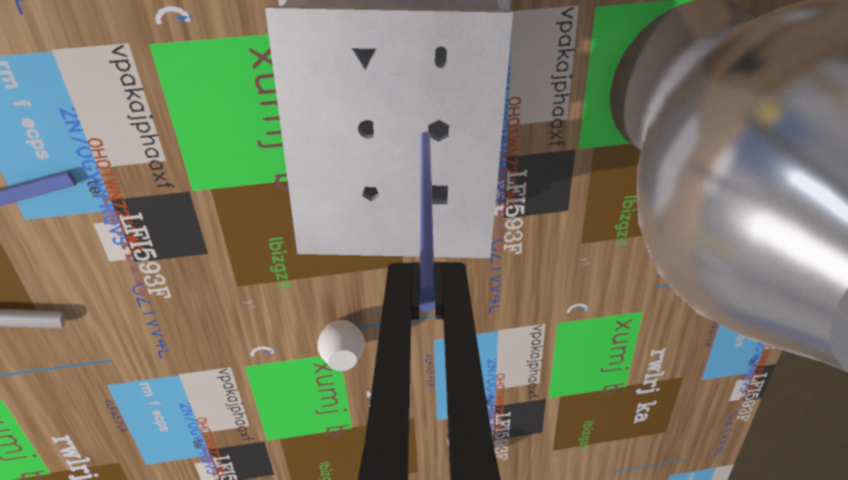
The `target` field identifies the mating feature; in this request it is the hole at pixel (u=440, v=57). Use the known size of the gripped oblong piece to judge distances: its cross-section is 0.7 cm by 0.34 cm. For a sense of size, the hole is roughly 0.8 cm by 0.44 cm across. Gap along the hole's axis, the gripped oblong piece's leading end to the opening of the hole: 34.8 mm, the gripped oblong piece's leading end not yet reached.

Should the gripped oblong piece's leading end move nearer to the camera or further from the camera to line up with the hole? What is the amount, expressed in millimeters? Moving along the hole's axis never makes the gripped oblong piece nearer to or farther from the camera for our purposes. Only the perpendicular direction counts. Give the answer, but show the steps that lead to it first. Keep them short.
Tip at (425, 141), hole at (440, 57)
Gap along the axis ≈ 34.8 mm
Pushed straight in, it lands at (427, 99)
Its miss has a component of 42.9 px further from the camera
Scale that way ≈ 2.63 px/mm
Offset = 42.9 / 2.63 = 16.3 mm
So: 16.3 mm nearer

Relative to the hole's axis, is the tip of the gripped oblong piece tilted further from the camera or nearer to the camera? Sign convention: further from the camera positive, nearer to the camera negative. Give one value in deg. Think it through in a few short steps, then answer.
If it were straight, the gripped oblong piece would be seen about 26° from end-on
It's seen about 24° from end-on
Its back end leans 26 - 24 = 2° nearer to the camera, so its tip points further from the camera
So: 2

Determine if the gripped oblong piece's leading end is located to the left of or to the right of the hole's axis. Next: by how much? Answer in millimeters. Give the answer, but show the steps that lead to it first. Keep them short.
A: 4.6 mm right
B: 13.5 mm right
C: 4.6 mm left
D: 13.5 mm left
Tip at (425, 141), hole at (440, 57)
Gap along the axis ≈ 34.8 mm
Pushed straight in, it lands at (427, 99)
Its miss has a component of 12.6 px to the left
Scale that way ≈ 2.73 px/mm
Offset = 12.6 / 2.73 = 4.6 mm
So: C

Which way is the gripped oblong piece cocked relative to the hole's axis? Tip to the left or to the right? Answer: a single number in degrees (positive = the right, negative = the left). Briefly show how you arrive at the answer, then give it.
Tip at (425, 141)
50 mm back along its center line: (426, 220)
If it were straight, that would be at (421, 226)
The difference has a component of 4.5 px to the right
At about 3.82 px/mm, that's 4.5 / 3.82 = 1.2 mm
Its back end leans asin(1.2 / 50) = 1° that way, so its tip points to the left
So: -1

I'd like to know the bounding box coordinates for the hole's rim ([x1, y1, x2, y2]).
[434, 46, 446, 68]

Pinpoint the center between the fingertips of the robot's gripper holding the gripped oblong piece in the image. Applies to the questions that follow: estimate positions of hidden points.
(426, 268)

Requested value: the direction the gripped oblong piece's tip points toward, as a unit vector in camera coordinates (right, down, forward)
[0.00, -0.55, 0.84]

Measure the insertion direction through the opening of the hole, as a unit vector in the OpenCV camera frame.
[0.02, -0.58, 0.82]
